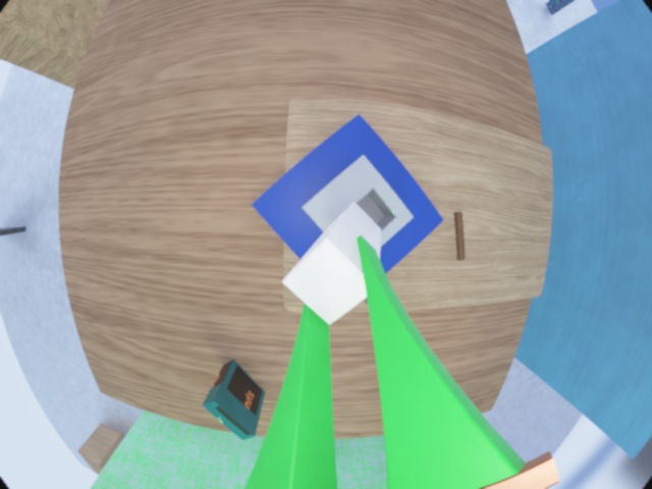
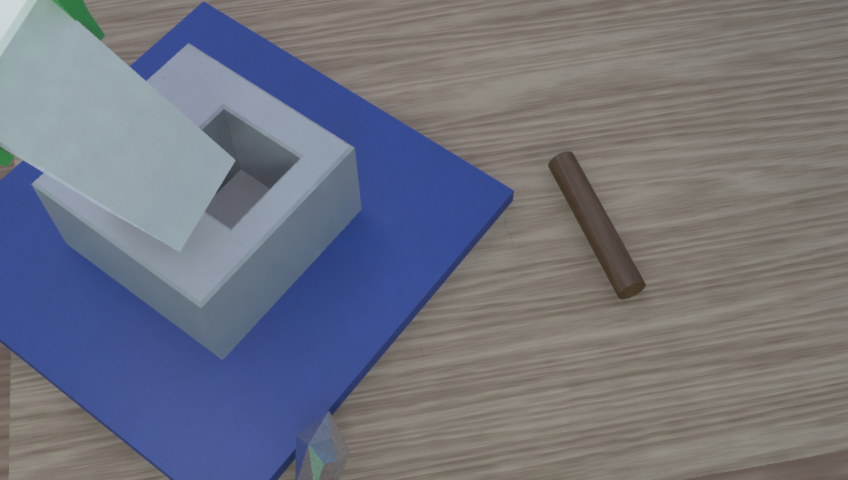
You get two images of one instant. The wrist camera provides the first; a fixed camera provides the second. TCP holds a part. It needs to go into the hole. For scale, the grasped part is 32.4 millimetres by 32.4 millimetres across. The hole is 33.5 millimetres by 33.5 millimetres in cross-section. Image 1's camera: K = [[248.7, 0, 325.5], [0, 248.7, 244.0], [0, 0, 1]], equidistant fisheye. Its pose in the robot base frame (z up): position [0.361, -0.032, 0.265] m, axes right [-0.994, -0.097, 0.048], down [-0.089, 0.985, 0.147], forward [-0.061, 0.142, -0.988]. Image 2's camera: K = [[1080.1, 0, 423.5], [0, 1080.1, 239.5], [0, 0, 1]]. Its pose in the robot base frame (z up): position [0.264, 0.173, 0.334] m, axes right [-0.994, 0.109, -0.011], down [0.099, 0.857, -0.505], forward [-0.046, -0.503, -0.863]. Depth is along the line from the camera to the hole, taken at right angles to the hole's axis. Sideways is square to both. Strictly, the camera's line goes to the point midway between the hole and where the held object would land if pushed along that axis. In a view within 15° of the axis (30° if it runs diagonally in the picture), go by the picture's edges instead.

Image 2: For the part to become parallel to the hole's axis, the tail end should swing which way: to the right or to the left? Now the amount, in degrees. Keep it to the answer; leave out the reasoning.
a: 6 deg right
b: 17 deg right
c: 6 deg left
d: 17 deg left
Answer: b

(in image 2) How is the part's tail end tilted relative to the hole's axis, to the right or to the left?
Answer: left

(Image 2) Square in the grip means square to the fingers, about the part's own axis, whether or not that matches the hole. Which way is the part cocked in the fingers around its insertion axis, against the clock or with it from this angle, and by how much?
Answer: Against the clock, 5°

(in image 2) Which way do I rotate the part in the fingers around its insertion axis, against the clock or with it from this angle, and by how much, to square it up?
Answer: With the clock, 5°

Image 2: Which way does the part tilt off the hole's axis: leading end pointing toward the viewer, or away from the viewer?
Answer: away

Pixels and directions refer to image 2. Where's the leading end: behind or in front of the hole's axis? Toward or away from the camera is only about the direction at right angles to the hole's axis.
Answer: in front

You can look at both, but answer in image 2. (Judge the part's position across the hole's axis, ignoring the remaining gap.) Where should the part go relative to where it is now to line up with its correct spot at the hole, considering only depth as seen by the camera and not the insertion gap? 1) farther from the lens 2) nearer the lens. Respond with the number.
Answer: 1

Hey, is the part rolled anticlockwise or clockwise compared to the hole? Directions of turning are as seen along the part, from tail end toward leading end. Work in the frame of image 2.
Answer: anticlockwise

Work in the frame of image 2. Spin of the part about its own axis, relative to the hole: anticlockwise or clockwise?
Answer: anticlockwise
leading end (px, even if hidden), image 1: (354, 227)
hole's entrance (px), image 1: (371, 215)
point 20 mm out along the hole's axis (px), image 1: (377, 215)
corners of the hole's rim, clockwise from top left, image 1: (345, 213), (373, 188), (396, 217), (369, 241)
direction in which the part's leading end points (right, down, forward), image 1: [0.22, -0.31, 0.92]
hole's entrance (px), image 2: (226, 165)
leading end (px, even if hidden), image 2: (169, 185)
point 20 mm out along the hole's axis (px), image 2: (215, 128)
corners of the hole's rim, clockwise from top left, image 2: (152, 174), (223, 107), (299, 156), (230, 227)
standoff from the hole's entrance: 10 mm
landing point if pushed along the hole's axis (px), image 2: (176, 202)
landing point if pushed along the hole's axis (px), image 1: (352, 227)

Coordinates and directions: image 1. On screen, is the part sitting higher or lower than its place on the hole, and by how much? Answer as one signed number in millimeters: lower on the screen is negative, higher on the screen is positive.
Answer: -11 mm

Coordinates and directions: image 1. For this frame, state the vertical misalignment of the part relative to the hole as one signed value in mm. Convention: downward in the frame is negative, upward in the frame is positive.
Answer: -11 mm

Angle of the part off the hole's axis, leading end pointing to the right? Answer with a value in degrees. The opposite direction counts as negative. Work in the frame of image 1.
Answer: 16

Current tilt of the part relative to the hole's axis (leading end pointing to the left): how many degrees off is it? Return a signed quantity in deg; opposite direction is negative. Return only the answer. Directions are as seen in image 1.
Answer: -16
